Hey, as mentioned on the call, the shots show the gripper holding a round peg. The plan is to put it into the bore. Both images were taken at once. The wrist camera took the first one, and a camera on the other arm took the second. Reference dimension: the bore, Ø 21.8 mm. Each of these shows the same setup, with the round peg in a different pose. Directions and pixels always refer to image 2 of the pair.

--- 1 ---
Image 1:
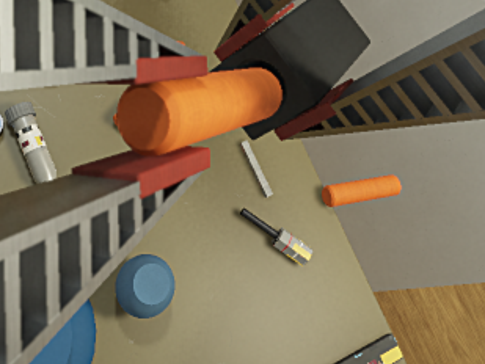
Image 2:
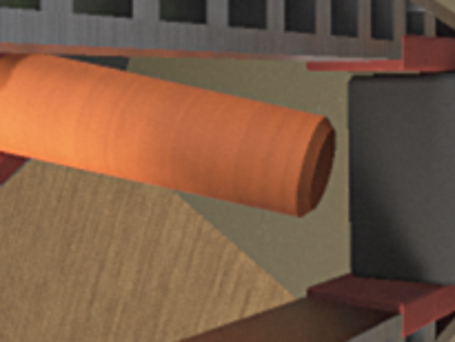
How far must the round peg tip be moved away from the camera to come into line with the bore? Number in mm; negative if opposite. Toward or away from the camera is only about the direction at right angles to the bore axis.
5.8
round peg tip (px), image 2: x=323, y=168
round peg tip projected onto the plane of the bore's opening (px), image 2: x=376, y=170
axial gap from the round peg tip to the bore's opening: 11.6 mm

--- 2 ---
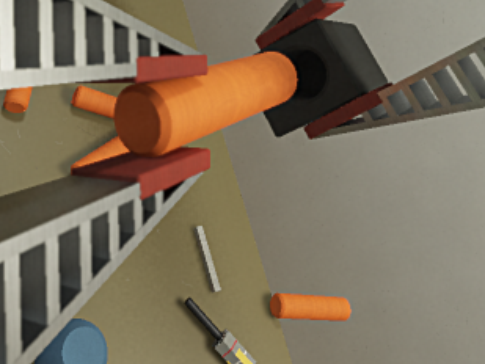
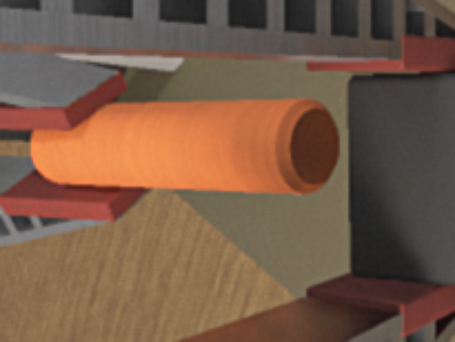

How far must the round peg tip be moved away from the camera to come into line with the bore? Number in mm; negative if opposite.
-3.4
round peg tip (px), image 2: x=316, y=146
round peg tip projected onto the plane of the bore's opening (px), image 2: x=397, y=148
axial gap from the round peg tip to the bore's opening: 19.1 mm

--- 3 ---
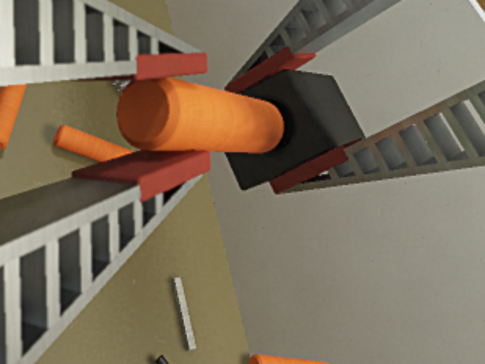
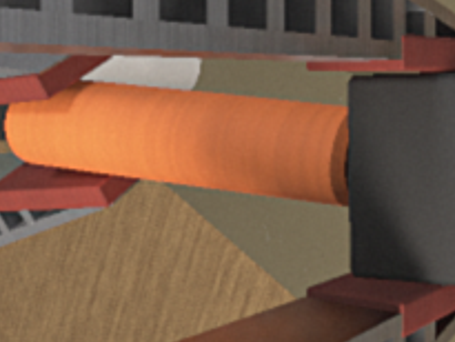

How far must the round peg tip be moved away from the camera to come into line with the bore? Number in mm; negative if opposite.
-0.2
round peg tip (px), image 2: x=362, y=158
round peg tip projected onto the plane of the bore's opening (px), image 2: x=390, y=159
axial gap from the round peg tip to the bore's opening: 6.3 mm

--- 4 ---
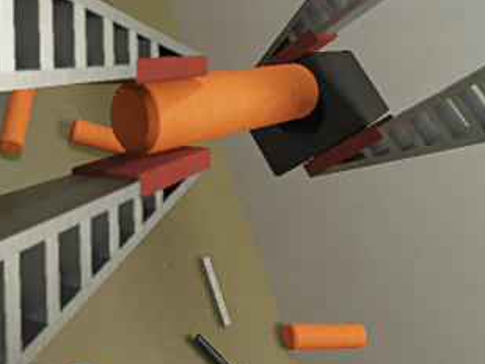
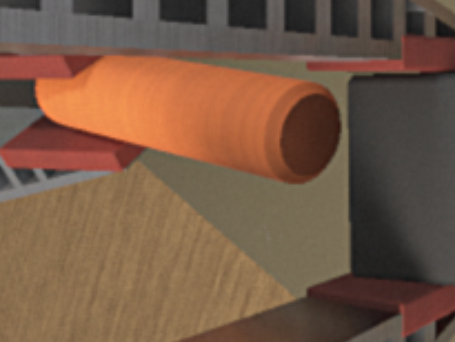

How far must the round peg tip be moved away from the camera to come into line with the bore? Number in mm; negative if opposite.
9.4
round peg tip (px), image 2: x=312, y=134
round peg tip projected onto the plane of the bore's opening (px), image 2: x=369, y=136
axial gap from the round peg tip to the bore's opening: 12.4 mm
